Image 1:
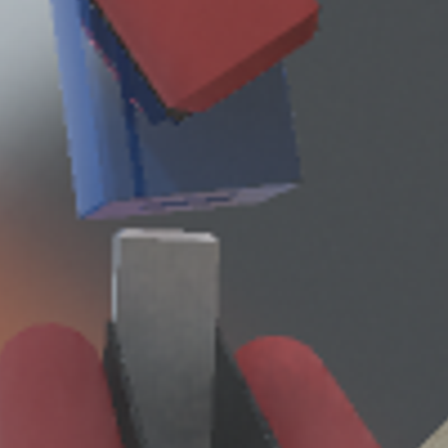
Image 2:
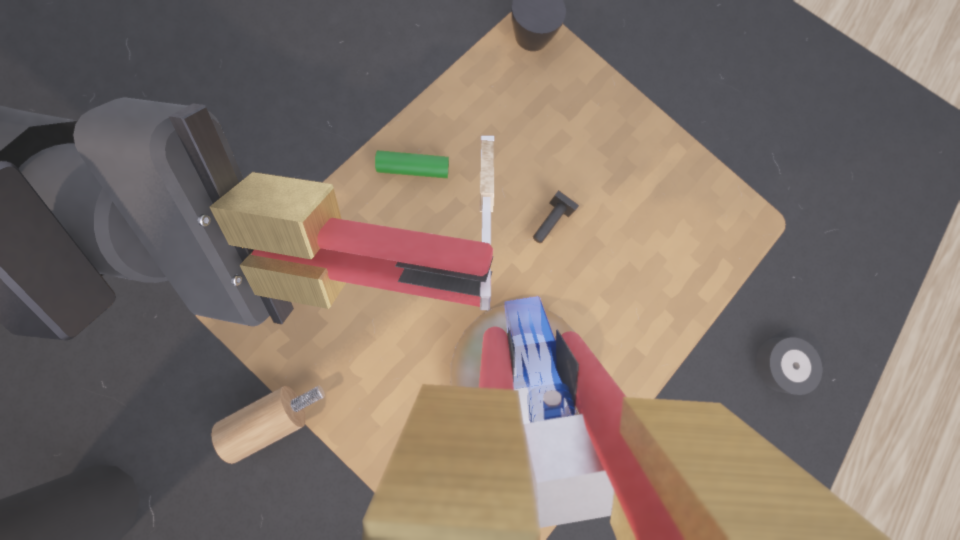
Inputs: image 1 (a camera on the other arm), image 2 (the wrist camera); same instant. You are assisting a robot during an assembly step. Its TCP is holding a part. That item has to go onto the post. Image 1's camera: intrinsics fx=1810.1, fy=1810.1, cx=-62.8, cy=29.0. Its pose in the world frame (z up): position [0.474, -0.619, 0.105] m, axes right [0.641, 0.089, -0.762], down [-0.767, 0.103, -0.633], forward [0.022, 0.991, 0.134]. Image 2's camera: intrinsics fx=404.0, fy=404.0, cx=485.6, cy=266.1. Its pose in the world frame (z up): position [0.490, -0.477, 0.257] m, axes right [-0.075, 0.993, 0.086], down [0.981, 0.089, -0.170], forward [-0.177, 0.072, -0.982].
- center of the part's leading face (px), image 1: (188, 202)
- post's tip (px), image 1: (166, 230)
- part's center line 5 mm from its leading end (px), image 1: (180, 149)
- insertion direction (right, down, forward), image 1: [-0.06, 0.99, -0.10]
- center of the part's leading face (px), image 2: (523, 316)
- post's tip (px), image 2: (485, 304)
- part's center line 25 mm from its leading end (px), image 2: (537, 364)
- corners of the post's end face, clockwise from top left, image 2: (482, 298), (488, 298), (488, 310), (481, 310)
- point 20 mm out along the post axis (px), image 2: (484, 346)
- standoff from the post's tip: 2.6 mm
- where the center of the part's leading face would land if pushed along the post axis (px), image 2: (522, 311)
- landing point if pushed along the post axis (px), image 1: (186, 231)
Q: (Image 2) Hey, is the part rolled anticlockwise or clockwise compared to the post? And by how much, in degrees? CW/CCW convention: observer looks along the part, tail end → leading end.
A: anticlockwise, 8°
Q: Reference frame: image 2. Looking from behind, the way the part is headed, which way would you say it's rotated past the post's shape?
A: Counterclockwise.
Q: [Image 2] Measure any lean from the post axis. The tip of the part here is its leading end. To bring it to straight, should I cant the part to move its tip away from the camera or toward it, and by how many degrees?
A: Tip toward the camera, 9°
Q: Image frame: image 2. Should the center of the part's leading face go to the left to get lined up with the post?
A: yes
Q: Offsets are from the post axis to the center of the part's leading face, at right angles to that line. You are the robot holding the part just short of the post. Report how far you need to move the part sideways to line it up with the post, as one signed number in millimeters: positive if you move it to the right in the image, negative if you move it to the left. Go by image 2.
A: -14.7 mm
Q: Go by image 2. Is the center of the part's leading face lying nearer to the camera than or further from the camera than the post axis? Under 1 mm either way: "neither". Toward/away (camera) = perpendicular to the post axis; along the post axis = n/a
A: further
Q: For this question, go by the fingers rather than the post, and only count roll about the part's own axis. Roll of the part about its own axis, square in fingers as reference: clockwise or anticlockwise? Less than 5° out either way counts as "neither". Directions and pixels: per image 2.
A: anticlockwise
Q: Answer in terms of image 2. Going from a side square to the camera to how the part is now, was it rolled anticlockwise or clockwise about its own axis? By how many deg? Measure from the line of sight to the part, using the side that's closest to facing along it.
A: clockwise, 9°
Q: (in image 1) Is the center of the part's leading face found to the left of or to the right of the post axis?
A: right
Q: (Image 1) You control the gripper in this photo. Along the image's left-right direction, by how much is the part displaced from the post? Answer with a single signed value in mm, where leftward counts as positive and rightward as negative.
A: -1.8 mm
